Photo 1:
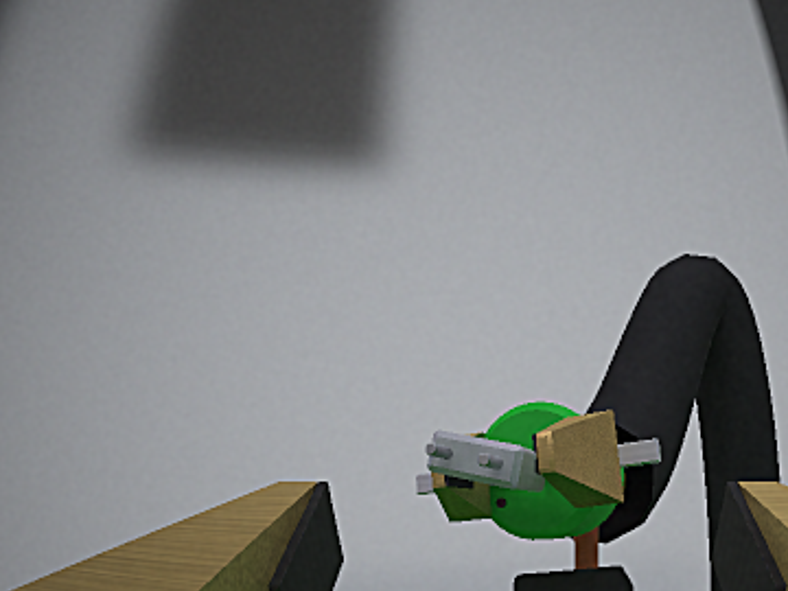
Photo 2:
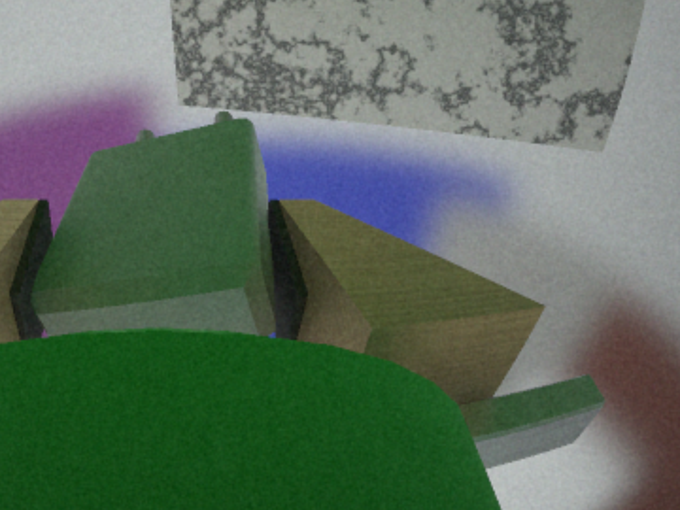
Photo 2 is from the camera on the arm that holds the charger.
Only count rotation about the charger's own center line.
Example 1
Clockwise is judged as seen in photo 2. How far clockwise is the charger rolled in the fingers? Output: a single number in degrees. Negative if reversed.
-18.1

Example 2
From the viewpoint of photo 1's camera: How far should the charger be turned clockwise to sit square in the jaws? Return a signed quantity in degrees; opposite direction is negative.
-18.1
